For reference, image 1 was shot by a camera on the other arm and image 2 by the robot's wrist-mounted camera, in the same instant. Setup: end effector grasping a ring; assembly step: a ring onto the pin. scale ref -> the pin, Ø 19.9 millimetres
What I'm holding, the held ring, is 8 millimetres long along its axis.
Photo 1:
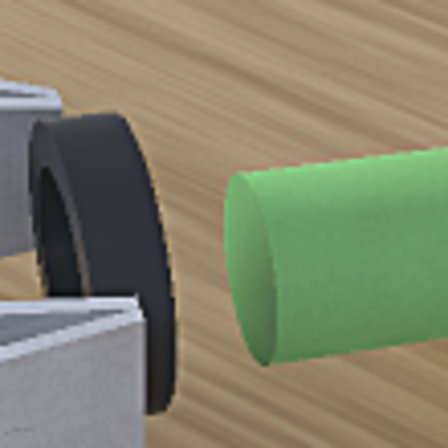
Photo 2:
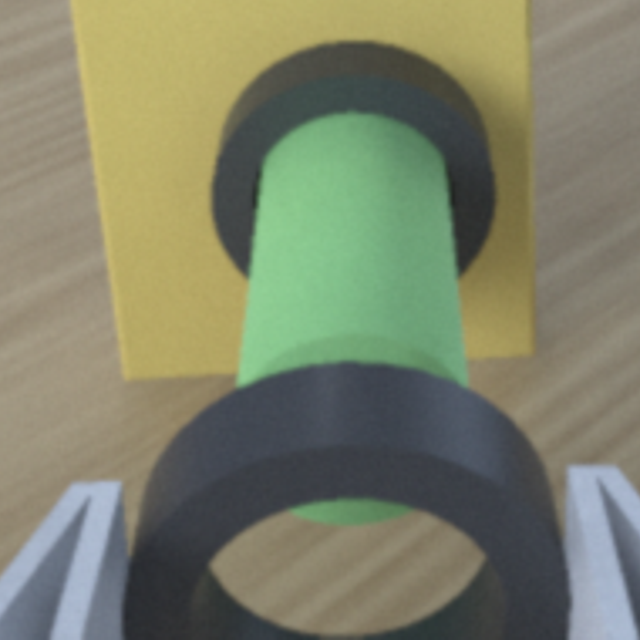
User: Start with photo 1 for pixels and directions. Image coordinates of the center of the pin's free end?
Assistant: [249, 271]

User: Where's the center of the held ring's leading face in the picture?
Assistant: [138, 264]

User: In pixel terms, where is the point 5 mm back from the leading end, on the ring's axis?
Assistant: [89, 271]

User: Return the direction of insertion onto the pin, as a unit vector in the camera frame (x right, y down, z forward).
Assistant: [0.95, -0.18, 0.27]

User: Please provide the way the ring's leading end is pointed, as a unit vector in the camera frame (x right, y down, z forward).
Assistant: [0.94, -0.19, 0.28]

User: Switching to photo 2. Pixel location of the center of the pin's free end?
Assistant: [353, 432]

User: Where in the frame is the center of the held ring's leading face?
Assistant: [348, 526]

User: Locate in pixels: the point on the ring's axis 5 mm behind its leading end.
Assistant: [348, 586]

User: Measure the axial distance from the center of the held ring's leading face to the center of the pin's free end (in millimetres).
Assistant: 11.8 mm

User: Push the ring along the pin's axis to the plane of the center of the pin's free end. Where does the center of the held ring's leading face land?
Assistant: [349, 406]

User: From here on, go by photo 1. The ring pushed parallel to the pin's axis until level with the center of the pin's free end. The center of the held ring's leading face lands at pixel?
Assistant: [250, 249]

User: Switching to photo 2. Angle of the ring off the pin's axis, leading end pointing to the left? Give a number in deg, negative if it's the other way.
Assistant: 1

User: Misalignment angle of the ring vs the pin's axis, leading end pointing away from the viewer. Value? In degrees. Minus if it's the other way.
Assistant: 0

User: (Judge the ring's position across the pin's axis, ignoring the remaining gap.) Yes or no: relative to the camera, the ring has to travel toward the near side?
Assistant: No

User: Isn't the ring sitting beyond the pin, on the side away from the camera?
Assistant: No

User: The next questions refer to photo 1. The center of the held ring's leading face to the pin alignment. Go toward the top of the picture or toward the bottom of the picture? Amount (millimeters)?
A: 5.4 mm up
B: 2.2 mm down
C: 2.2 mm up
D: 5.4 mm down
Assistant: B
